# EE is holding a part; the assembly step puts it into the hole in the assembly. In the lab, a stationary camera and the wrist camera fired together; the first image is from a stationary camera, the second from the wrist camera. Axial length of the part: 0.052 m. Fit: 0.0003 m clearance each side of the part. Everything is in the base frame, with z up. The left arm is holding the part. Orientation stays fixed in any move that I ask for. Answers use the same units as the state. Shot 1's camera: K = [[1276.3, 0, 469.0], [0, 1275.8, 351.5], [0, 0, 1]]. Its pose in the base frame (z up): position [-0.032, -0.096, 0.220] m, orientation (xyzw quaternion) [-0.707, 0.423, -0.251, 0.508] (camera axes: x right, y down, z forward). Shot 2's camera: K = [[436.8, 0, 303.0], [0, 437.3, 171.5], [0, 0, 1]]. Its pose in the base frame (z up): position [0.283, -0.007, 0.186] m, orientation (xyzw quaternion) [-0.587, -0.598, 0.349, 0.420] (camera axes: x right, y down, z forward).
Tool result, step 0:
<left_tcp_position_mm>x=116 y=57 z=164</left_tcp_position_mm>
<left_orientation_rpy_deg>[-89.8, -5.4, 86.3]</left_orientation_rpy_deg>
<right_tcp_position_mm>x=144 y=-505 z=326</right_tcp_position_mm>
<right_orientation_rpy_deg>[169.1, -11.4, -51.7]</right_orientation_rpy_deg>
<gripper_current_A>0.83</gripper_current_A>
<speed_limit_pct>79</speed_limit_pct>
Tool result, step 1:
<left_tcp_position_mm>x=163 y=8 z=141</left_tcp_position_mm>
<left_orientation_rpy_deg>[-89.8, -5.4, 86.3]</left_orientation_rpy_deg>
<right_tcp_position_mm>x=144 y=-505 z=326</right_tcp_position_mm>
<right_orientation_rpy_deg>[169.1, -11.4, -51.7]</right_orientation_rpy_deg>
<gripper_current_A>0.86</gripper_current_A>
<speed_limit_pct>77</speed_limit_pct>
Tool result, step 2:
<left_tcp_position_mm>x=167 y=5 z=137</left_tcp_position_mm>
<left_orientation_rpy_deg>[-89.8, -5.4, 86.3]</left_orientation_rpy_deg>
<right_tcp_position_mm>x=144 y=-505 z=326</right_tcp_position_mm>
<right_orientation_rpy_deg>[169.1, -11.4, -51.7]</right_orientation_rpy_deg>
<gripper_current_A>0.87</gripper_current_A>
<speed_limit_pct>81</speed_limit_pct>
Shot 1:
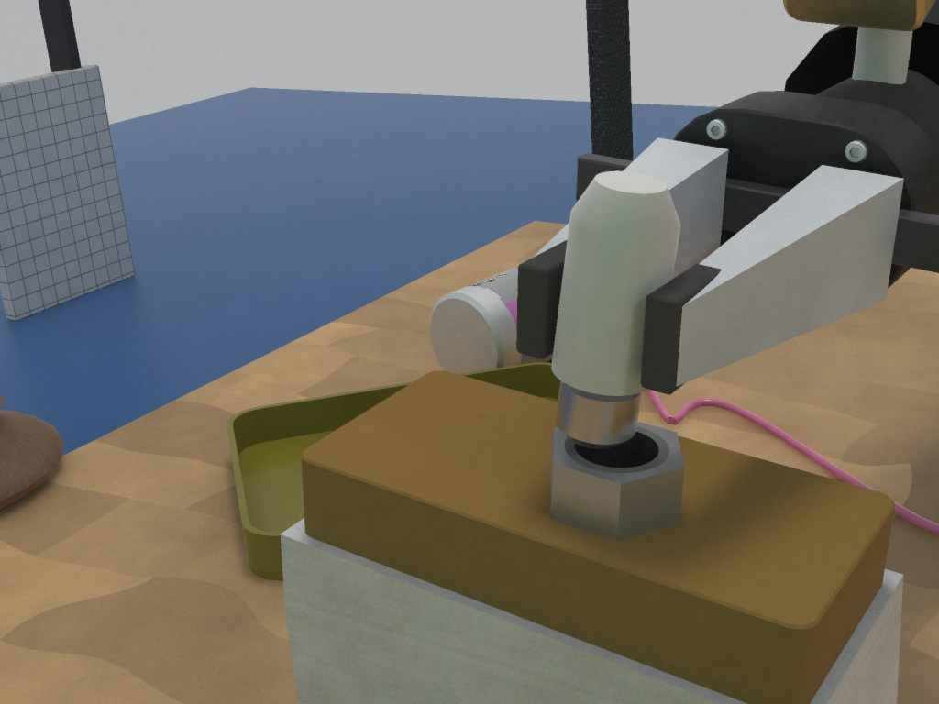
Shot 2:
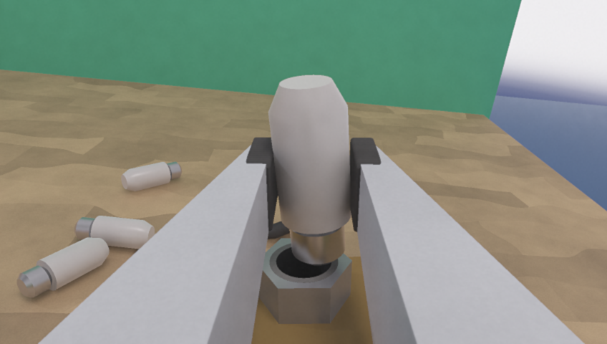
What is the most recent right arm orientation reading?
[169.1, -11.4, -51.7]
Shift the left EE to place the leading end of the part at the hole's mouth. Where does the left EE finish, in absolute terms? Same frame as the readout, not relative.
x=168 y=1 z=135
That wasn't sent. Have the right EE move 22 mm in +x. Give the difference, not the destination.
x=22 y=0 z=0
